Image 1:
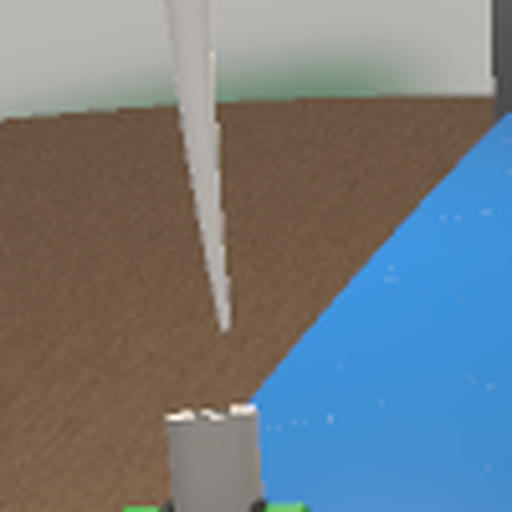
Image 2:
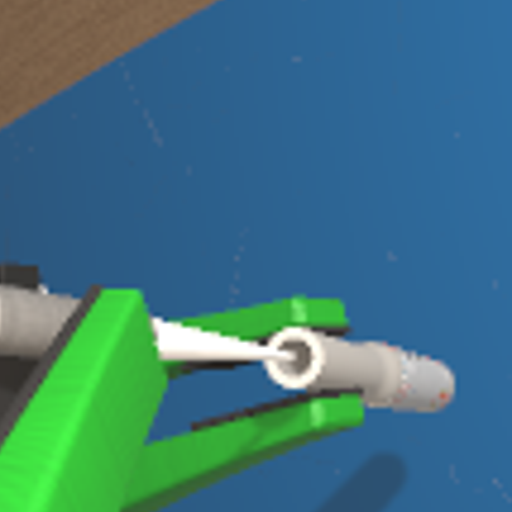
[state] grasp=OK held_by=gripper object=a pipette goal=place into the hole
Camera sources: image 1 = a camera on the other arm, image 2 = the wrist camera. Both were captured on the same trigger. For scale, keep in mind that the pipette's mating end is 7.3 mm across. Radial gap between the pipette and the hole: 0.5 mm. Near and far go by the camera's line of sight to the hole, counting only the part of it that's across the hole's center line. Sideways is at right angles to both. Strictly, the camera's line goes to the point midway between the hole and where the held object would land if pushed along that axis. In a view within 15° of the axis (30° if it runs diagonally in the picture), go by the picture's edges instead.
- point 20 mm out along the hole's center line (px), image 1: (204,264)
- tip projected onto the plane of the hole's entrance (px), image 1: (230,410)

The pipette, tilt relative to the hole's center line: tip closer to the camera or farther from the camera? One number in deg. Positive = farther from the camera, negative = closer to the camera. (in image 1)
8
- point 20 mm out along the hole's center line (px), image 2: (261,350)
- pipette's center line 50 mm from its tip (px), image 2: (143,338)
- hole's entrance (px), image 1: (211,413)
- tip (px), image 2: (291,356)
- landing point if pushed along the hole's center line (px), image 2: (308,360)
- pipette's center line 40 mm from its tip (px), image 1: (191,35)
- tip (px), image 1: (226,328)
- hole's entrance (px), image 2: (293,357)
